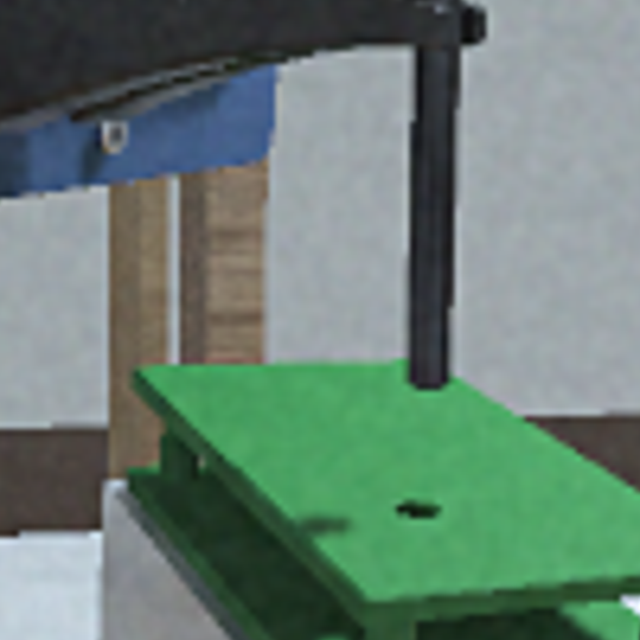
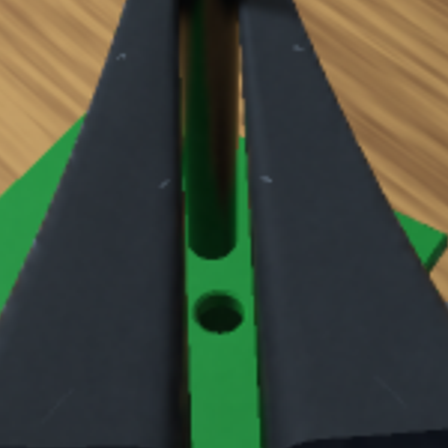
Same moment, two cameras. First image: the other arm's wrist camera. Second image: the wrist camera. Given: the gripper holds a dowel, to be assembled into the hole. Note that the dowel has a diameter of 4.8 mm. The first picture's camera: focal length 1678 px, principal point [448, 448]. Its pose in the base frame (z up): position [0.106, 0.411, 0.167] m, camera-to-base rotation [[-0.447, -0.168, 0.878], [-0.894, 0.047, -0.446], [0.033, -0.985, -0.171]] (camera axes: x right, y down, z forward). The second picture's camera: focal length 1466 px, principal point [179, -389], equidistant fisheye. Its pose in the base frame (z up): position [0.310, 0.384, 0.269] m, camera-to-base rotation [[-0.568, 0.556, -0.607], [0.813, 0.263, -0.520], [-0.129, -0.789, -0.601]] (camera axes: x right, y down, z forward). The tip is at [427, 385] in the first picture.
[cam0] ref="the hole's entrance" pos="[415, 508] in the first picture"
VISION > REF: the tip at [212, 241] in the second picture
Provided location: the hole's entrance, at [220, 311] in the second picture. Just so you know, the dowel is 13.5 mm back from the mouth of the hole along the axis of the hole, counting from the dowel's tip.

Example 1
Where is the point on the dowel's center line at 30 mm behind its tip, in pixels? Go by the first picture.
[435, 93]
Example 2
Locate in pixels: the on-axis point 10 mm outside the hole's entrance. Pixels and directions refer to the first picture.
[424, 418]
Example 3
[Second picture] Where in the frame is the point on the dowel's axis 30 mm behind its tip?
[209, 48]
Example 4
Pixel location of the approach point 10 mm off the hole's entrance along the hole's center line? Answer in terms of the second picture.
[218, 258]
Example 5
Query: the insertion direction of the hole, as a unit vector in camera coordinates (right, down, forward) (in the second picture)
[0.04, 0.86, 0.50]
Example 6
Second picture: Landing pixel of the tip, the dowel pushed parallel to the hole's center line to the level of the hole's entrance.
[215, 314]
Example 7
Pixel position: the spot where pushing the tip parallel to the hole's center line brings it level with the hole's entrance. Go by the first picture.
[415, 506]
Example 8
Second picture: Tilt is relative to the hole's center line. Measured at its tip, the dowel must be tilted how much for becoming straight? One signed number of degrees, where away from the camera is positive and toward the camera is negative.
-4°
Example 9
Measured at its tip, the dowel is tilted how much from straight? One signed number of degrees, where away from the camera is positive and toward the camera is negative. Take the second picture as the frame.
+4°
